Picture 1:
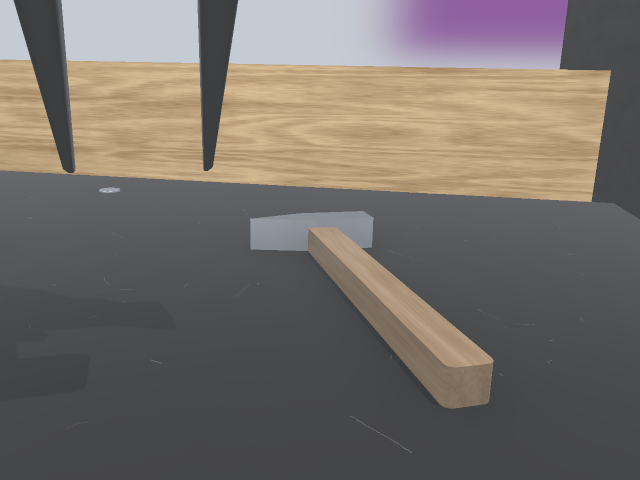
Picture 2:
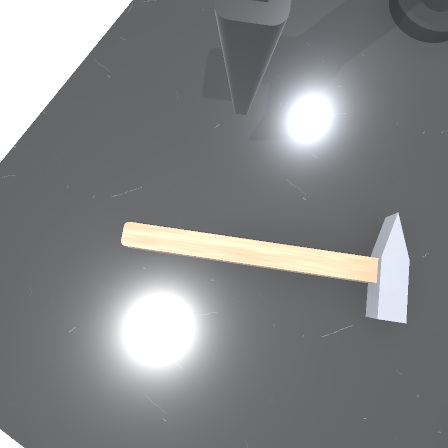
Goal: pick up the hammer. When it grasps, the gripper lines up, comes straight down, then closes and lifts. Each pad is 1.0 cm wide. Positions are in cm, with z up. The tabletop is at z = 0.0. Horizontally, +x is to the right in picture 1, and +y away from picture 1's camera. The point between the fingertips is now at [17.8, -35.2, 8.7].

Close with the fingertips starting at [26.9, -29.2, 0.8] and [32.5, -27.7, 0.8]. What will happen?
It swings in the fingers, since they grip too far from its center of mass.
